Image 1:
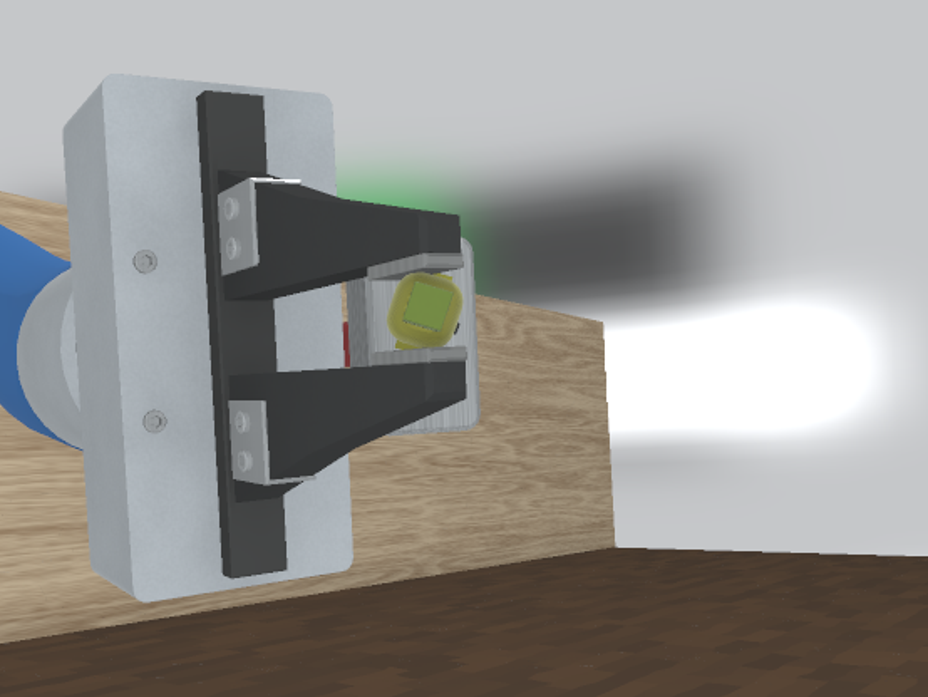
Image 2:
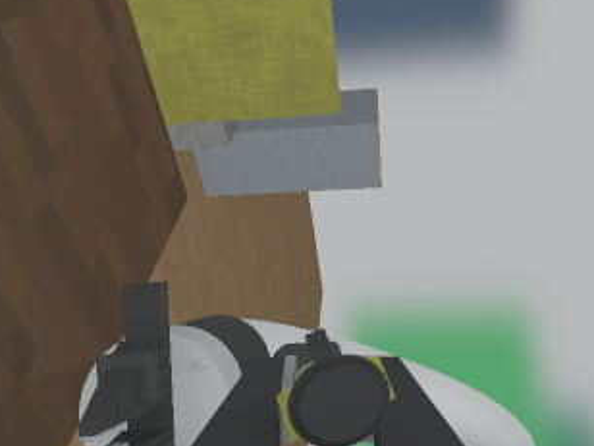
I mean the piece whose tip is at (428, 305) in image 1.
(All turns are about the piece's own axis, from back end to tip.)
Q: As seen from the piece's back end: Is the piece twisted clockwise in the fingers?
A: no
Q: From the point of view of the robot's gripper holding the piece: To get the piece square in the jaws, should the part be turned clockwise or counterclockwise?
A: clockwise
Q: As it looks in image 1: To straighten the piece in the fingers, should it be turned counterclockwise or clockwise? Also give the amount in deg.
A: 21° counterclockwise
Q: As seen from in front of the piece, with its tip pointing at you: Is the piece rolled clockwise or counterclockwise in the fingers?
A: clockwise
